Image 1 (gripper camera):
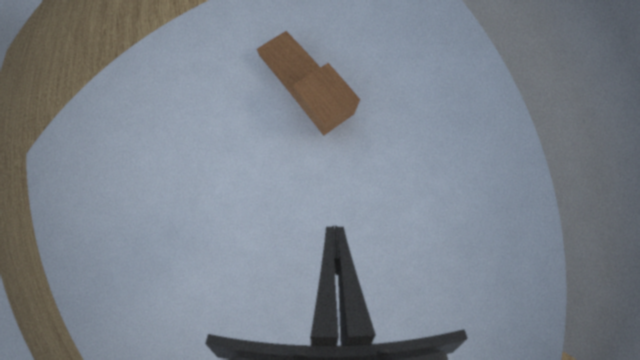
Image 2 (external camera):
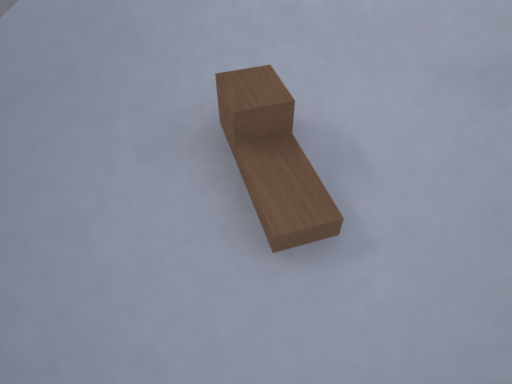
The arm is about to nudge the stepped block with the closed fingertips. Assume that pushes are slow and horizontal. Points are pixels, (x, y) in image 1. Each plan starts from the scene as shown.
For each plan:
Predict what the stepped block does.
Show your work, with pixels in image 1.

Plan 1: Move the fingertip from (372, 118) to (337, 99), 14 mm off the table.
Center of mass: (311, 85)
The line of the push goes through the center of mass.
That leaves almost no lever to turn it.
Answer: It slides along with almost no turn.

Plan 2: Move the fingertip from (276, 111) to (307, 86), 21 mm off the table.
Center of mass: (311, 85)
The line of the push goes through the center of mass.
That leaves almost no lever to turn it.
Answer: It slides along with almost no turn.
